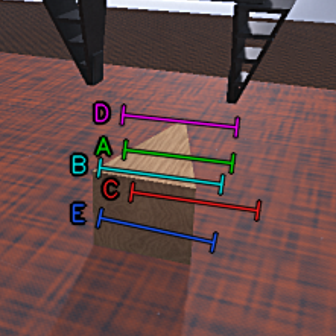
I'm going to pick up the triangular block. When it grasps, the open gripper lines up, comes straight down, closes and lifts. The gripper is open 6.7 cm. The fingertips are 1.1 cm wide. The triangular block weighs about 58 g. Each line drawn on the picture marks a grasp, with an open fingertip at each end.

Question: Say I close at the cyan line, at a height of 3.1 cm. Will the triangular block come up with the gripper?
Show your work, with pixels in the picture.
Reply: Open fingertips: [99, 167] and [221, 184]
Way in: clear.
The fingers overlap it by 1.2 cm from their tips.
Width at the pads: 3.6 cm
Once gripped, the pads press on it about 15° from head-on.
Weight: about 58 g
Center of mass: [157, 192], 0.1 cm horizontally from the middle of where it's gripped
The pads can hold that.
Answer: Yes.
